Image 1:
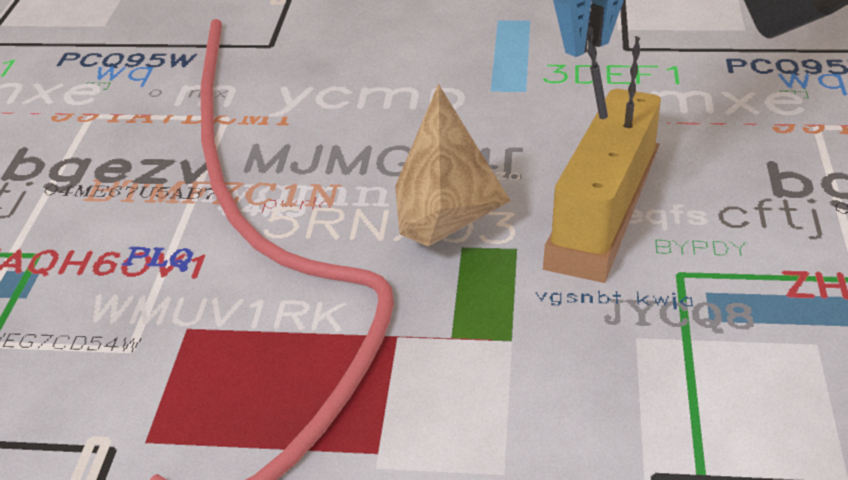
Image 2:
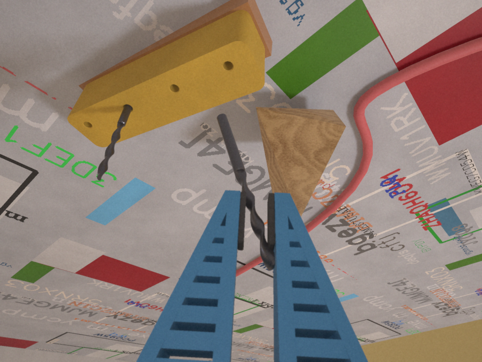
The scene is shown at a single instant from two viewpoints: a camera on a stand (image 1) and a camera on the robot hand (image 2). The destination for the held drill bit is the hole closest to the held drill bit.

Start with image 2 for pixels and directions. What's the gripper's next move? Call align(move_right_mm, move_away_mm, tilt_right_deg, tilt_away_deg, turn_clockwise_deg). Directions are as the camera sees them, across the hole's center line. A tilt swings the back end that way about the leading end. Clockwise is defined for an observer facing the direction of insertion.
align(-0.1, -0.1, -18, 2, 0)
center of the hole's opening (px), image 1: (597, 184)
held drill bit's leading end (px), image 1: (603, 117)
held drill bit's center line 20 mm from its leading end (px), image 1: (596, 76)
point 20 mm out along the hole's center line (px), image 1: (601, 140)
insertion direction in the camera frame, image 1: [0.01, 0.83, 0.56]
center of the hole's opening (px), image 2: (227, 66)
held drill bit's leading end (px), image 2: (221, 116)
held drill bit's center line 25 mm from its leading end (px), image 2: (240, 172)
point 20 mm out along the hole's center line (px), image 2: (223, 97)
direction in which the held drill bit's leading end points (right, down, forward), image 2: [-0.26, -0.78, 0.57]
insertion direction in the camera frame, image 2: [0.05, -0.80, 0.60]
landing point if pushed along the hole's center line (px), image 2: (228, 66)
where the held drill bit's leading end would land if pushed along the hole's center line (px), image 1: (597, 184)

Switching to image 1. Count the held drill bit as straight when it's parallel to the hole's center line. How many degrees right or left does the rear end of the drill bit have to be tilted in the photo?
12° right.

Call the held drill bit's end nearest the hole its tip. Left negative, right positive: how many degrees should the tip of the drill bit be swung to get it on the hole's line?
-12°
